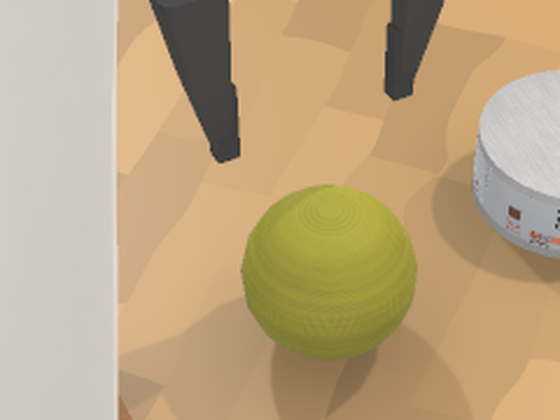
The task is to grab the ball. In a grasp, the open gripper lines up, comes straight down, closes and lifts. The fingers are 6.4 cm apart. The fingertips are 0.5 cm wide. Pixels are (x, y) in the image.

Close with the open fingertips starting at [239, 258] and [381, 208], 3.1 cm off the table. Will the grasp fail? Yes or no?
Yes
